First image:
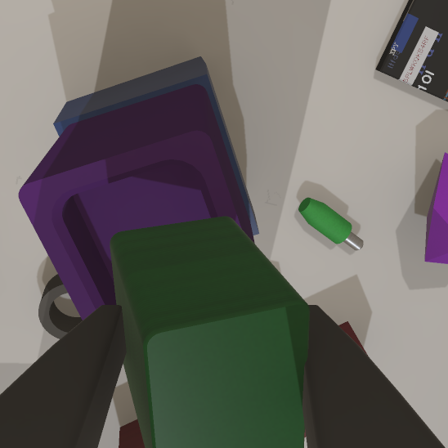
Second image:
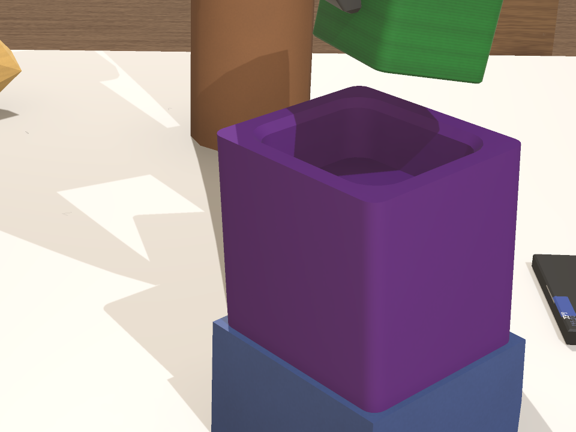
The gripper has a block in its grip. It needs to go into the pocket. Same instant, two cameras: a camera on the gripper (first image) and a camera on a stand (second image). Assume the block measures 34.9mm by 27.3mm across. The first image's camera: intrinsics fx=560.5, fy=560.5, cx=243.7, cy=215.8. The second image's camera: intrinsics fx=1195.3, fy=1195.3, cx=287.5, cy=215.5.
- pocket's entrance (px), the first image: (151, 256)
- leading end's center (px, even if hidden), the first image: (178, 294)
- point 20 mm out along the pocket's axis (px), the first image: (145, 300)
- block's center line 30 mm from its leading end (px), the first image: (218, 376)
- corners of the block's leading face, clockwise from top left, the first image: (110, 234), (232, 216), (234, 344), (125, 369)
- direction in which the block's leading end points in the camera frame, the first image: [-0.34, -0.36, 0.87]
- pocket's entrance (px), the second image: (365, 137)
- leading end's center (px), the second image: (394, 58)
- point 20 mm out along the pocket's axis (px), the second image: (365, 53)
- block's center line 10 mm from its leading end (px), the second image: (404, 14)
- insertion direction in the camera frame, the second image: [0.03, 0.90, 0.44]
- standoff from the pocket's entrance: 17.8 mm
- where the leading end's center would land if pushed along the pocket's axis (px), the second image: (393, 132)
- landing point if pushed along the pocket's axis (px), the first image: (180, 255)
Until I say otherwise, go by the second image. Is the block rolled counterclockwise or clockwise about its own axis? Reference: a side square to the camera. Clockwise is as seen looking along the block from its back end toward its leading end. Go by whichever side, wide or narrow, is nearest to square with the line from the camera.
counterclockwise
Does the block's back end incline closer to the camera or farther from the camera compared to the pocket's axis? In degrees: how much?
farther, 9 deg
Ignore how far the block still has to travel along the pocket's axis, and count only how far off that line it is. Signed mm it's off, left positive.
-6.3 mm
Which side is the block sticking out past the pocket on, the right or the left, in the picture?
right
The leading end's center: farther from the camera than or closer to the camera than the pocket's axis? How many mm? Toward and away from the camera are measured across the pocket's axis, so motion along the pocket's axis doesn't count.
farther, 3.2 mm
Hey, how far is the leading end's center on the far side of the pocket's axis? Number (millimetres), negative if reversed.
+3.2
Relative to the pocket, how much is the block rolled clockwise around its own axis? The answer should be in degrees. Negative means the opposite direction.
+17
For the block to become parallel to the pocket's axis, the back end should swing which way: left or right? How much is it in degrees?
left, 13 deg
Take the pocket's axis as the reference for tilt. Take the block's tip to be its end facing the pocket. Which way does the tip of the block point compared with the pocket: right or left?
Left
